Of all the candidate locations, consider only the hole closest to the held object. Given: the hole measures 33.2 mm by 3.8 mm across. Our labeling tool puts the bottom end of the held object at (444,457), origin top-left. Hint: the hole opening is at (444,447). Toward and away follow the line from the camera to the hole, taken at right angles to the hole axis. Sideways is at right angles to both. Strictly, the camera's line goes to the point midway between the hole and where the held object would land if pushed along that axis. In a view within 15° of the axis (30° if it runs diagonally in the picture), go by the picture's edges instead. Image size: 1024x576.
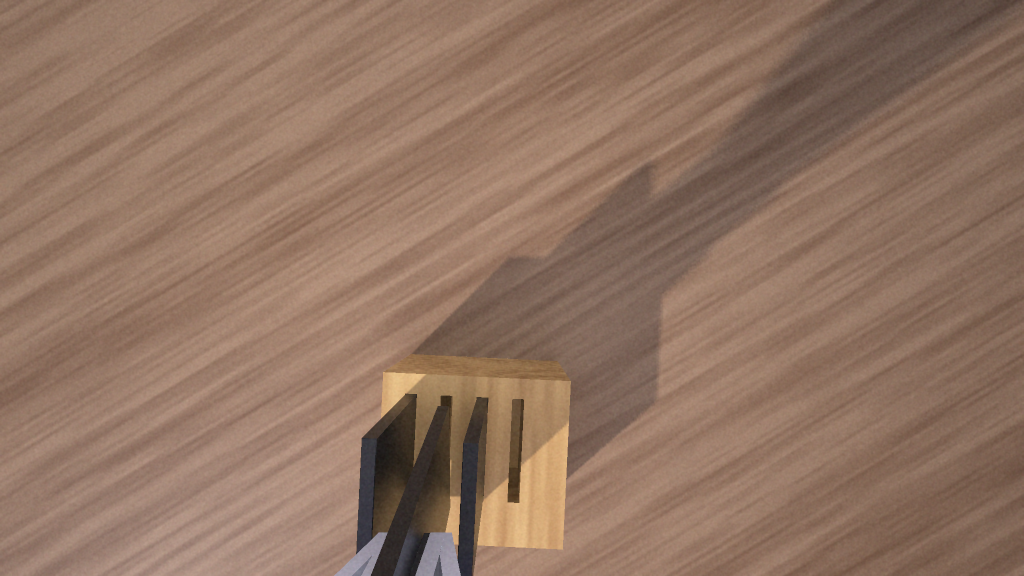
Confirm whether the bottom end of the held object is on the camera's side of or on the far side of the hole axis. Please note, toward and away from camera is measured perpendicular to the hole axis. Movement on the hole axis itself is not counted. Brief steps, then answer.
Tip at (444,457), hole at (444,447)
Gap along the axis ≈ 4.4 mm
Pushed straight in, it lands at (445,452)
Its miss has a component of 4.3 px away from the camera
Scale that way ≈ 3.13 px/mm
Offset = 4.3 / 3.13 = 1.4 mm
So: far side

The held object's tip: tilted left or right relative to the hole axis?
left

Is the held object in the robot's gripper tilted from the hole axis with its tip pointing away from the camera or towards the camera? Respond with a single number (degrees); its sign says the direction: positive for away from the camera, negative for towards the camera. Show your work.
If it were straight, the held object would be seen about 19° from end-on
It's seen about 25° from end-on
Its back end leans 25 - 19 = 6° away from the camera, so its tip points towards the camera
So: -6

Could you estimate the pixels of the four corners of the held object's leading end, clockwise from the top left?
(437,405), (449,405), (450,507), (439,507)

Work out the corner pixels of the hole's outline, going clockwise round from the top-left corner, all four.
(440,395), (452,395), (447,499), (435,498)

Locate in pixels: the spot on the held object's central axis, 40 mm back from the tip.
(424,529)

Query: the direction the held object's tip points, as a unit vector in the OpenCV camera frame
[-0.01, -0.11, 0.99]

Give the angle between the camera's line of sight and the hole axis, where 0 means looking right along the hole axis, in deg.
18°

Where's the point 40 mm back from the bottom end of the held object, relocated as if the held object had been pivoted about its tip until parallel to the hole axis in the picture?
(422,512)
